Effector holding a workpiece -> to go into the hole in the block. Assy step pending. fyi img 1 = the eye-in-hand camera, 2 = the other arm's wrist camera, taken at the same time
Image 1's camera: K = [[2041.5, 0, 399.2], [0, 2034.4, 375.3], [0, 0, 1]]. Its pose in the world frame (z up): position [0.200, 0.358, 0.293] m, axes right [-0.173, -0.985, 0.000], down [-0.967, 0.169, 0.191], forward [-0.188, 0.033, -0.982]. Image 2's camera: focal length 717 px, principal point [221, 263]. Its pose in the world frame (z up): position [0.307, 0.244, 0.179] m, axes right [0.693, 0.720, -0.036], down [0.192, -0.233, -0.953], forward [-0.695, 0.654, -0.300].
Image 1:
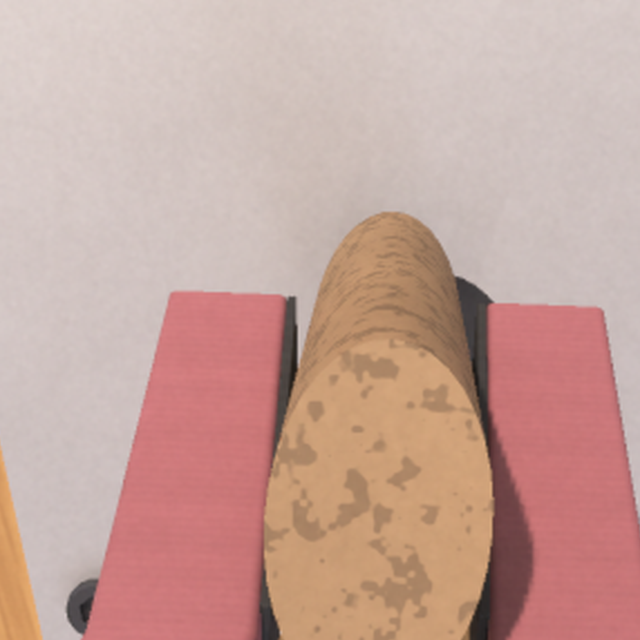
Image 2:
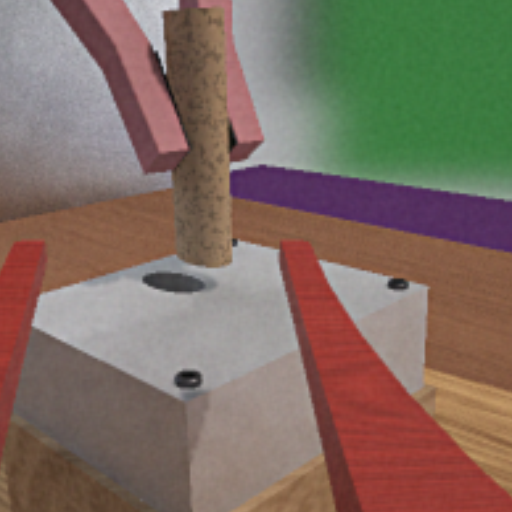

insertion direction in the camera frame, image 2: [0.04, 0.95, 0.30]
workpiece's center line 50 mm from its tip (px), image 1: [380, 476]
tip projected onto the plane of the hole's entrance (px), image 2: [205, 283]
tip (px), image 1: [385, 334]

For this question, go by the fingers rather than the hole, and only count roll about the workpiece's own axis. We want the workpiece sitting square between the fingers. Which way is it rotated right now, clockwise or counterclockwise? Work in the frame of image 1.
Right now it's rotated clockwise, by 2°.

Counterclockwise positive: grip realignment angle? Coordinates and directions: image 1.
+2°

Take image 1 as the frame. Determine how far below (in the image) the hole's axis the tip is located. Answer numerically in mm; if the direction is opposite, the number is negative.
-6.5

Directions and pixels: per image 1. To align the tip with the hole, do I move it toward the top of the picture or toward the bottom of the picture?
down

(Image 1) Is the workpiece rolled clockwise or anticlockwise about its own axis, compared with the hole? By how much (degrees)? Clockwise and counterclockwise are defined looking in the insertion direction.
clockwise, 14 degrees

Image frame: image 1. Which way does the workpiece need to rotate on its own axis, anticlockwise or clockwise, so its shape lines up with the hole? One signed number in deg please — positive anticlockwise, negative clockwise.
14
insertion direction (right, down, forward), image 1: [0.00, -0.19, 0.98]
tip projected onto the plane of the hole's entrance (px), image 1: [386, 320]
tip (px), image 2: [203, 256]
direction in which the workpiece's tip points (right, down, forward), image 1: [0.00, -0.19, 0.98]

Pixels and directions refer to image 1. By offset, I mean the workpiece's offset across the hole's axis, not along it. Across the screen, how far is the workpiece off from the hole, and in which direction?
6.1 mm to the left

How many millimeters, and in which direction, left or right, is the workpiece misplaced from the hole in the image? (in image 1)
6.1 mm, left
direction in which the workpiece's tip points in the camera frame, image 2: [0.04, 0.95, 0.30]
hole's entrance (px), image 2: [173, 282]
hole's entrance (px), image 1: [455, 393]
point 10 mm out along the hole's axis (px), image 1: [458, 416]
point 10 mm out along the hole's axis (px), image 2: [171, 246]
